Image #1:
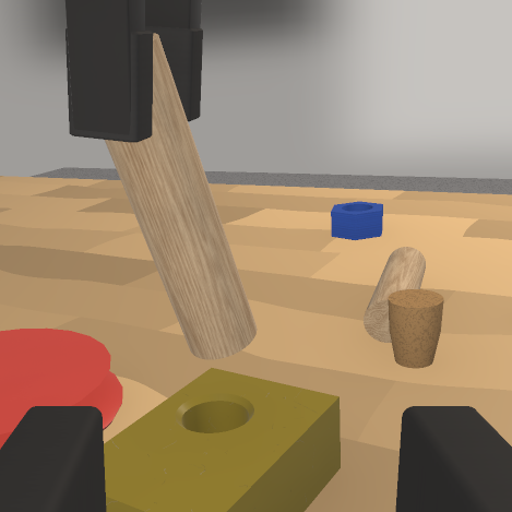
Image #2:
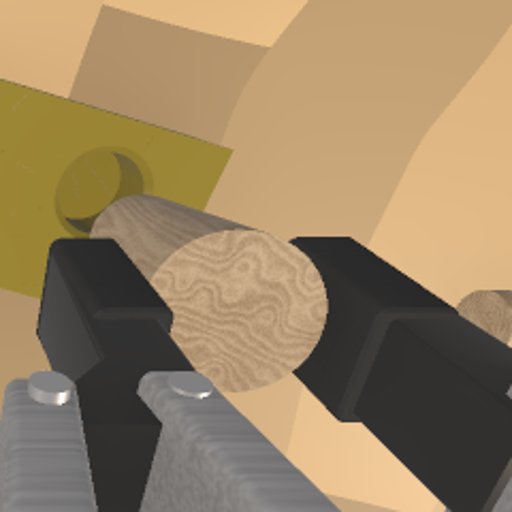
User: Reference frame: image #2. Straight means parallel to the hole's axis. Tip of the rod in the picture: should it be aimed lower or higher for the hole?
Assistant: higher

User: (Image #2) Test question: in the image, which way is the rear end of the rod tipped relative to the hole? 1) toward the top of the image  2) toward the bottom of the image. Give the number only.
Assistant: 1

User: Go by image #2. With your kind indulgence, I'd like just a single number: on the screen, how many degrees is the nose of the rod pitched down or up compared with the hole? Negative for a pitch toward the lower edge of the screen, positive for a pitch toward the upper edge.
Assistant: -8.7°

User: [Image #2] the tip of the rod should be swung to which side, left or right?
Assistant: left

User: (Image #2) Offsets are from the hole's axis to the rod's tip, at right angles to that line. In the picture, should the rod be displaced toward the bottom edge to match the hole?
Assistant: No

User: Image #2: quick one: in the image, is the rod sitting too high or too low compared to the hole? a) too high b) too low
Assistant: b
